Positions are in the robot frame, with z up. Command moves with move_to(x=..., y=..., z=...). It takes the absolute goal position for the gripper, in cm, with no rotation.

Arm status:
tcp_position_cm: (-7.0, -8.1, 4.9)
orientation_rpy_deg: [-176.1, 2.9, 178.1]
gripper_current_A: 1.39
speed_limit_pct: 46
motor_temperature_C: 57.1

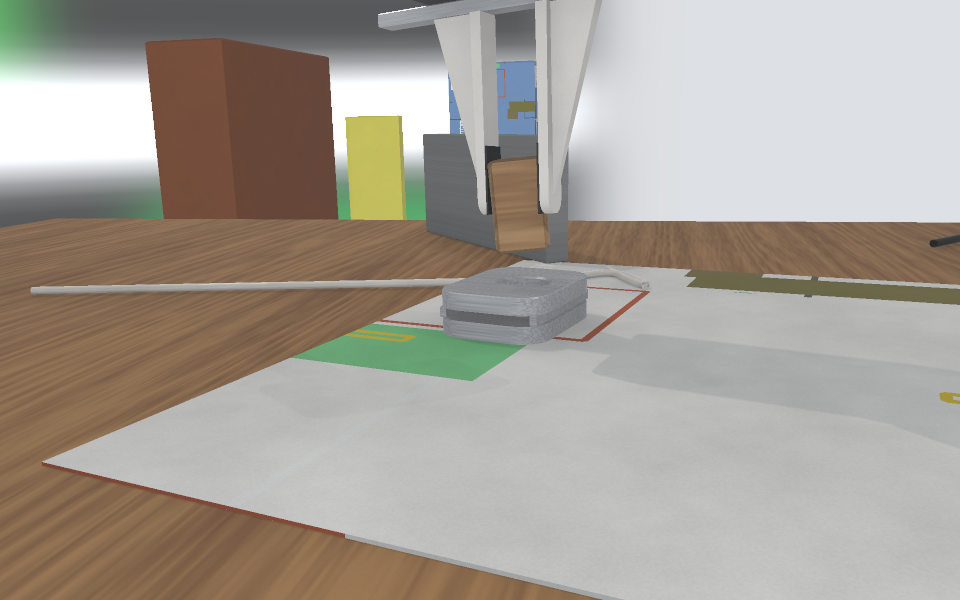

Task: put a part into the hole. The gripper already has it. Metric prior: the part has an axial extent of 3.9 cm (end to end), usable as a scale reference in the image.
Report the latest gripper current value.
1.39 A
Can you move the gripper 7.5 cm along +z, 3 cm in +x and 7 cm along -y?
move_to(x=-4.0, y=-15.1, z=12.4)
